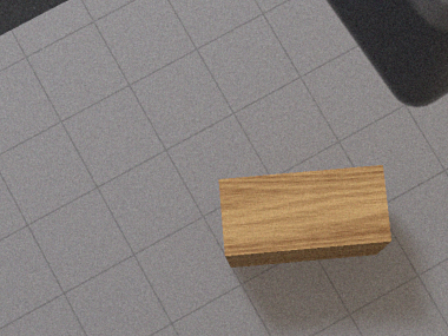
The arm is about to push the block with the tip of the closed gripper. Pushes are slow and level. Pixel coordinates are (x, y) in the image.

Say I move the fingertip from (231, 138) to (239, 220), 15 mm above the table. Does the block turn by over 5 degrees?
Yes
